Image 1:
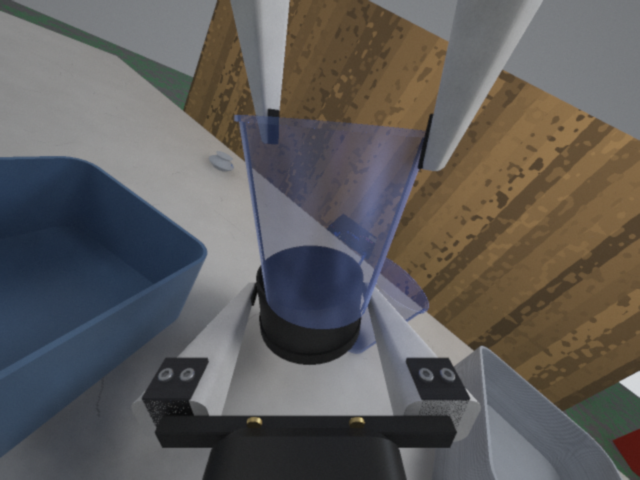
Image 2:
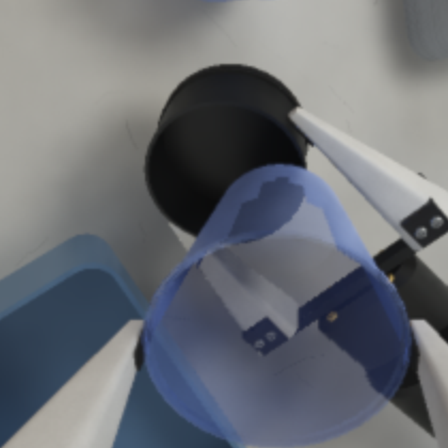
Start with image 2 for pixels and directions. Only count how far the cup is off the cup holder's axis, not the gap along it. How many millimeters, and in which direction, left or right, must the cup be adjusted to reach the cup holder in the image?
24.3 mm, left
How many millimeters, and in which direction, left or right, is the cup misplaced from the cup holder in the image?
24.3 mm, right
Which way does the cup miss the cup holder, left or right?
right
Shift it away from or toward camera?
Toward
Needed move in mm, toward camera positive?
14.9 mm
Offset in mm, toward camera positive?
-14.9 mm
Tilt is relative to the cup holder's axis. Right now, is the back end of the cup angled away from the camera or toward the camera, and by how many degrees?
Toward the camera, 7 degrees
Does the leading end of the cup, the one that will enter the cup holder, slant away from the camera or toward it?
away
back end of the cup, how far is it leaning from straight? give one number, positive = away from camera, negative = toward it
-7°
